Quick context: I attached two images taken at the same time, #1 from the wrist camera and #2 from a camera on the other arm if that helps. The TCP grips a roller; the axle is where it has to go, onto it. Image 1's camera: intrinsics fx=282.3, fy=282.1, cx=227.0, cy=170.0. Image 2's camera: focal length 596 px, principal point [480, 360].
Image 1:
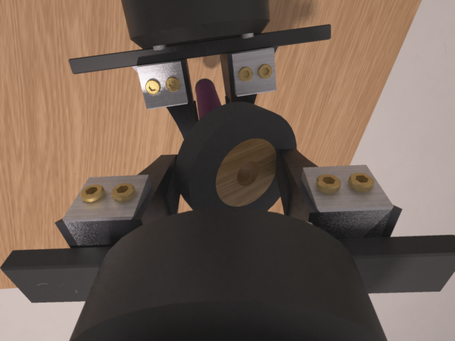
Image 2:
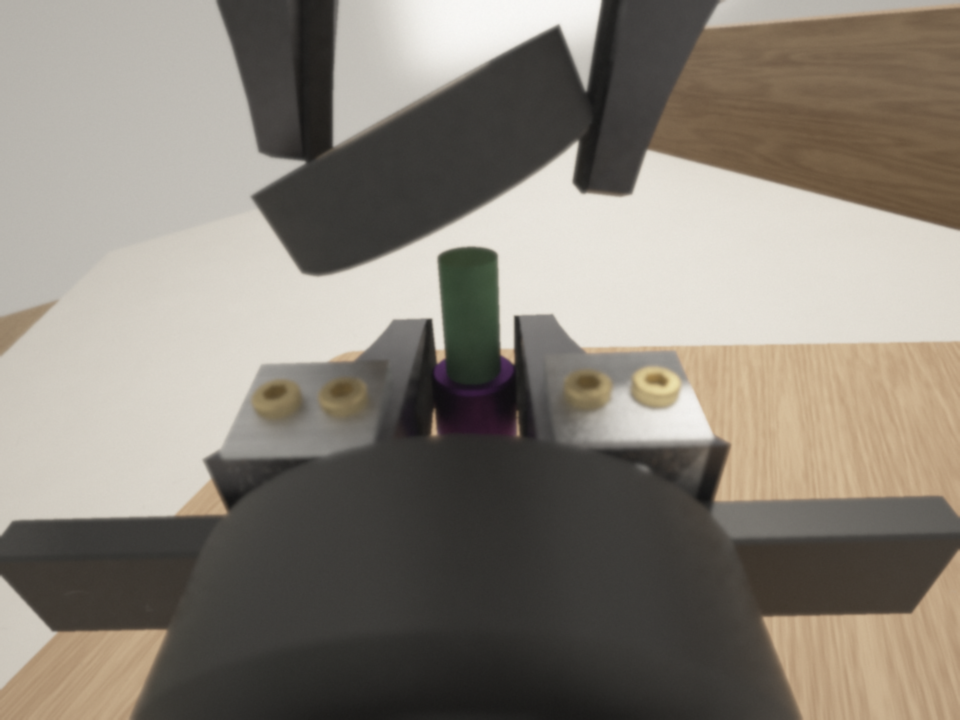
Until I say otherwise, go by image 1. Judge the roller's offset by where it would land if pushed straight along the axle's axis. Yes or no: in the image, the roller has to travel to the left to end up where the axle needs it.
Yes

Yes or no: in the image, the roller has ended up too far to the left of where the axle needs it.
No

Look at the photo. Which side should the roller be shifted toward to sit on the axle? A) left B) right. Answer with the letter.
A

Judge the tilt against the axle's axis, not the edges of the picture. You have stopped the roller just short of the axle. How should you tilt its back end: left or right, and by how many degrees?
Left, 23.7°

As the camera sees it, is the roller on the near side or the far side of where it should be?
the far side

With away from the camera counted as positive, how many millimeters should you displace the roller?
-1.4 mm
